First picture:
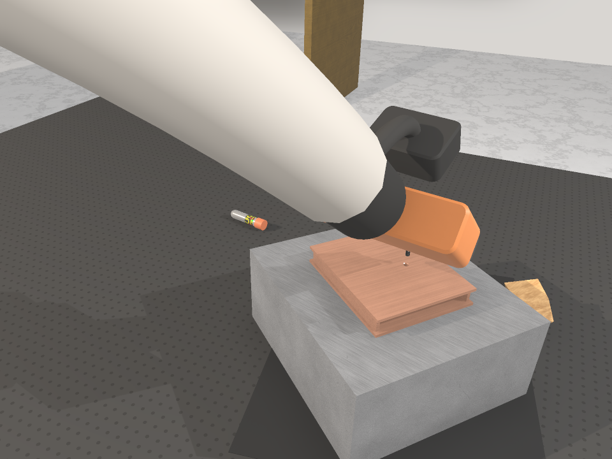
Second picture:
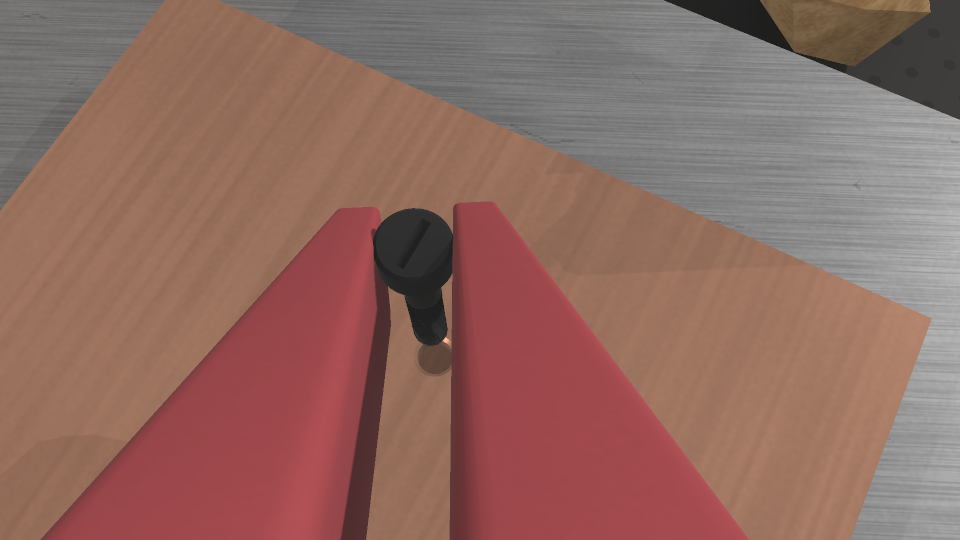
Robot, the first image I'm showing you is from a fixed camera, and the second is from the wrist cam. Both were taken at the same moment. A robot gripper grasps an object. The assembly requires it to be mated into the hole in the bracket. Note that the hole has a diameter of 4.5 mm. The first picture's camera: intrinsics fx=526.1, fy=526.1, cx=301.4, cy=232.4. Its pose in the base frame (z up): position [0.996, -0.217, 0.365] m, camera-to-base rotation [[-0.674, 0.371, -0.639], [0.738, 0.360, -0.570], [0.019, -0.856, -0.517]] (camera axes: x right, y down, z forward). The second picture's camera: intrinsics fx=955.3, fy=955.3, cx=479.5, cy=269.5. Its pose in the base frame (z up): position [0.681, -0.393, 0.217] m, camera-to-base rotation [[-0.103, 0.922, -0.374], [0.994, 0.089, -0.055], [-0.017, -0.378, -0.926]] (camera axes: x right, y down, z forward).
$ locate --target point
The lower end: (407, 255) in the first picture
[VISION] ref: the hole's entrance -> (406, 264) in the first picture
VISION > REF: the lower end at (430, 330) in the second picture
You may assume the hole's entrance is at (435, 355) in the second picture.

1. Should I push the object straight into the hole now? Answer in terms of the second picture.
Yes. It's lined up and straight, so slide it straight in.
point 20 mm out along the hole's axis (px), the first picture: (408, 245)
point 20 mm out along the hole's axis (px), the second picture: (423, 300)
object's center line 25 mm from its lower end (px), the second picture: (412, 243)
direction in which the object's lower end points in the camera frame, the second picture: [0.02, 0.38, 0.93]
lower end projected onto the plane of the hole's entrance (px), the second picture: (435, 355)
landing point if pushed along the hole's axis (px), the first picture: (406, 264)
